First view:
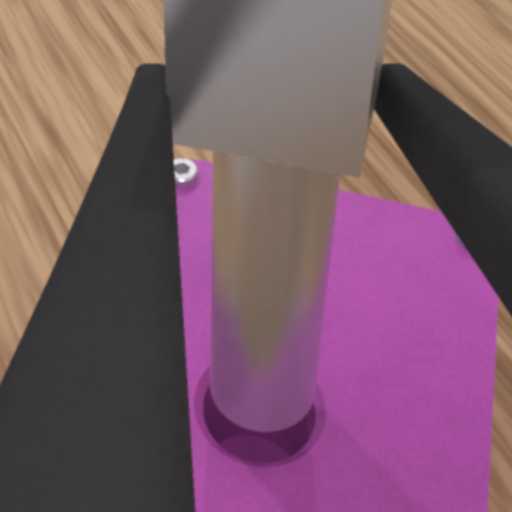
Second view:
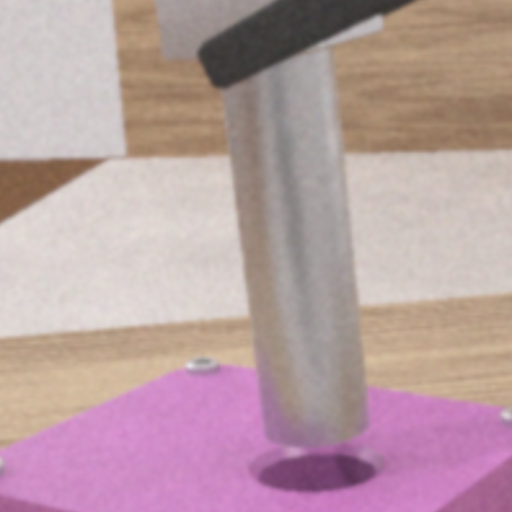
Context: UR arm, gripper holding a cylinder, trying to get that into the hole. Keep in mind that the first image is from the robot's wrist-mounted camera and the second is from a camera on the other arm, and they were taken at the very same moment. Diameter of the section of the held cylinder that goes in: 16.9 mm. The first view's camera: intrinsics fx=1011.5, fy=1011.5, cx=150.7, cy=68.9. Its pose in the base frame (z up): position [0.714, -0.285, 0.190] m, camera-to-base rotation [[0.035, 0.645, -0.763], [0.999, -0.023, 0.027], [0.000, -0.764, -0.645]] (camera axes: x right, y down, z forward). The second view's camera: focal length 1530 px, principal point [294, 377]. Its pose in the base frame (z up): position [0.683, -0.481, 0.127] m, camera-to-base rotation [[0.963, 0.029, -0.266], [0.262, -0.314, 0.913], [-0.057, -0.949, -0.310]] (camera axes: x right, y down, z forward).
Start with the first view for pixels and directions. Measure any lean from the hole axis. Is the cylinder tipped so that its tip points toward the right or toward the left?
Its tip points toward the right.
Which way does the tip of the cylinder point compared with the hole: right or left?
Right
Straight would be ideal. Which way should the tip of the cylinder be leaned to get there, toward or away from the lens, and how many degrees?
Away from the lens, 2°
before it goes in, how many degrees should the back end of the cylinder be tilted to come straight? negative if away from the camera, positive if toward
+2°
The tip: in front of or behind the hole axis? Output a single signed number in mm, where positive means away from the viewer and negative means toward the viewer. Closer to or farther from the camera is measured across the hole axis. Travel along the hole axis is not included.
-0.4
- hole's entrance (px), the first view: [259, 405]
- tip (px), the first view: [262, 385]
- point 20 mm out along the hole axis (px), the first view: [268, 333]
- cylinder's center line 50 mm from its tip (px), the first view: [276, 156]
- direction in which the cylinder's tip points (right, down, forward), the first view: [0.03, 0.79, 0.61]
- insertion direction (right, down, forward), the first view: [0.00, 0.76, 0.65]
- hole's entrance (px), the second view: [316, 465]
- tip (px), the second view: [317, 427]
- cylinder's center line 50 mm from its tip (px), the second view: [281, 109]
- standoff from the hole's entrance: 6.6 mm
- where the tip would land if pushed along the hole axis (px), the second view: [319, 466]
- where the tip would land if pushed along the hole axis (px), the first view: [259, 407]
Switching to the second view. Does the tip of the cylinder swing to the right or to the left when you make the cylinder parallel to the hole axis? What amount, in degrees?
left, 3 deg
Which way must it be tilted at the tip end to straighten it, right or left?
left
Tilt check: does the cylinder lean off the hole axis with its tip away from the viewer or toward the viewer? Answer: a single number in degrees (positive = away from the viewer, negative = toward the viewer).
1
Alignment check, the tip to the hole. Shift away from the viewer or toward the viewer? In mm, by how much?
away, 0.2 mm
